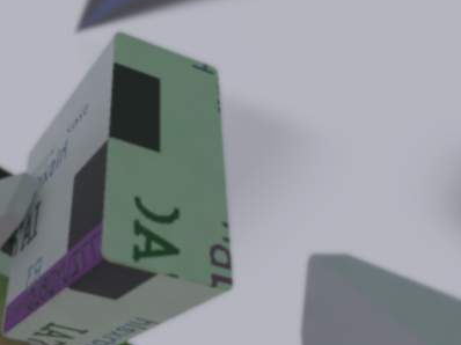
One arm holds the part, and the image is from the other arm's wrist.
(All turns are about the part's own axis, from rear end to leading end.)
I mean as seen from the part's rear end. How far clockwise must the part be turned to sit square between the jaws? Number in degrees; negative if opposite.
-15
